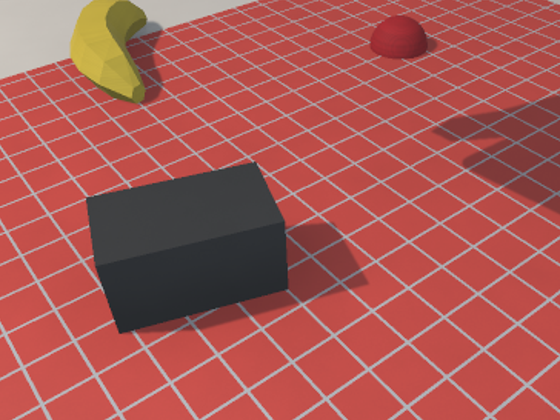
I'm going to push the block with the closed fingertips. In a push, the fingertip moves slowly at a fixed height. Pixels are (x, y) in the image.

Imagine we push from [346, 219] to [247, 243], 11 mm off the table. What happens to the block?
It slides along with almost no turn.
